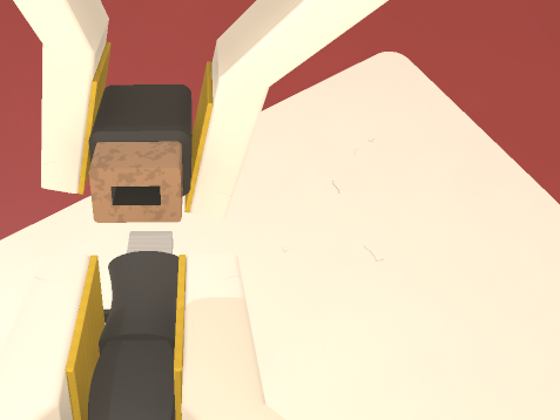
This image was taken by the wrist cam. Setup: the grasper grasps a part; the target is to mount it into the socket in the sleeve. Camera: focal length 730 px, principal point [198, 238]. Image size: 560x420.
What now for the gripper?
Move the part 3.6 mm left and 6.4 mm toward the camera. Then slide it straight in.
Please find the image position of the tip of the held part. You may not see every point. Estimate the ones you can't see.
[151, 237]
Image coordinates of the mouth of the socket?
[136, 195]
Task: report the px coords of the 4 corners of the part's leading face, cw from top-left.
[129, 230], [172, 230], [173, 243], [130, 244]
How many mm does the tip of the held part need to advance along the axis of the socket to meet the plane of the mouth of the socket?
2.8 mm
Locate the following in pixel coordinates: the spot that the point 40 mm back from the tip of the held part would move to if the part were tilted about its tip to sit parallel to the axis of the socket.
[134, 404]
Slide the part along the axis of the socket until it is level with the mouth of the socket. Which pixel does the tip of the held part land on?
[152, 228]
